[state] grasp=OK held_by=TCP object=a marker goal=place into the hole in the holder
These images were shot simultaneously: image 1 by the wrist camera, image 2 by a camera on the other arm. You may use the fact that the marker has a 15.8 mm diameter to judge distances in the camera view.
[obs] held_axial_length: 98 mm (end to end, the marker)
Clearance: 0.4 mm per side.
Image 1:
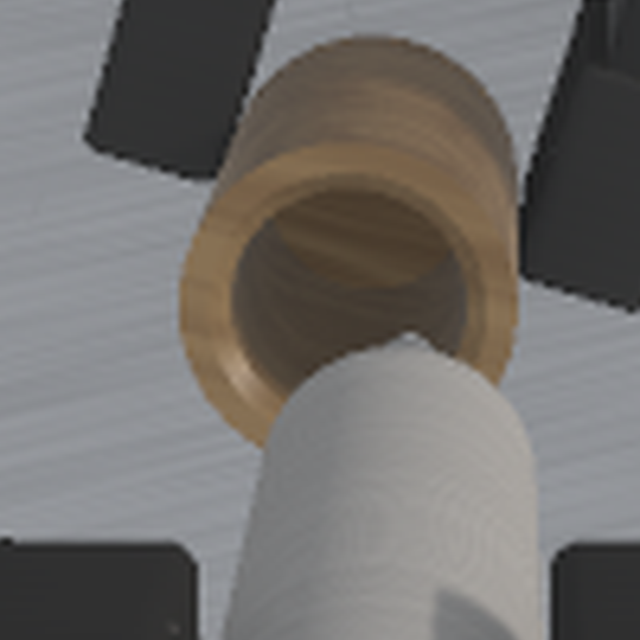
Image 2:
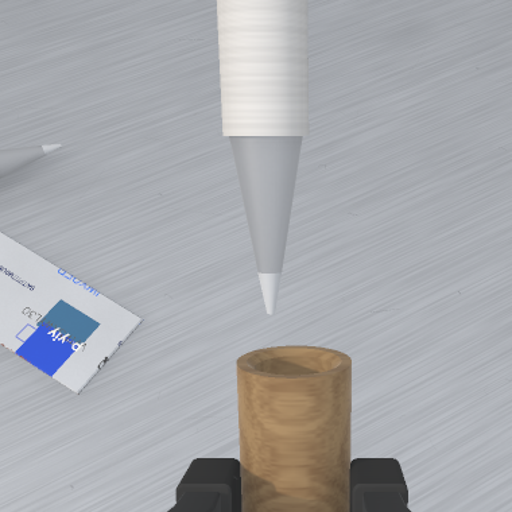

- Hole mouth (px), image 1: (347, 309)
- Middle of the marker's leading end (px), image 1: (410, 344)
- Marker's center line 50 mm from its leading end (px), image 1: (390, 566)
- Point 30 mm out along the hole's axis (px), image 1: (325, 427)
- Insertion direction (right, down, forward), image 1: [0.02, -0.20, 0.98]
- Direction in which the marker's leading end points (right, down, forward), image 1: [0.01, -0.19, 0.98]
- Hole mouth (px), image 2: (294, 360)
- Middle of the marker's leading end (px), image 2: (271, 313)
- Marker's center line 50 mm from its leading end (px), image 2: (263, 36)
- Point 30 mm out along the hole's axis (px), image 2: (292, 210)
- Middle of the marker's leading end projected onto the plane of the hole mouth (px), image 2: (272, 362)
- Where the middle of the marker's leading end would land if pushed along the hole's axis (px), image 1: (414, 307)
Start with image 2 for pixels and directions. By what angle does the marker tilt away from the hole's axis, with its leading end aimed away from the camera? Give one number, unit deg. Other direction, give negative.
1
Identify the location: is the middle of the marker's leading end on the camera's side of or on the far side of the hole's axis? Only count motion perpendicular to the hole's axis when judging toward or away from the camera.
Camera's side
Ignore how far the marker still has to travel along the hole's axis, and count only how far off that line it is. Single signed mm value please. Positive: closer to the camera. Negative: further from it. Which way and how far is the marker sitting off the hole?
1.3
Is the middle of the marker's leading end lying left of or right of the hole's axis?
Left
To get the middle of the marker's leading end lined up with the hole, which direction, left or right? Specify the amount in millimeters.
Right, 4.5 mm
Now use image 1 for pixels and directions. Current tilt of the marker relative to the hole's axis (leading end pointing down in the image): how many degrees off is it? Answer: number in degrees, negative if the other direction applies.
1
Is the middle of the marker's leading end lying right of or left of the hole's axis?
Right
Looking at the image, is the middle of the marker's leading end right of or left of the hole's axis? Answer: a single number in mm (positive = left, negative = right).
-4.6
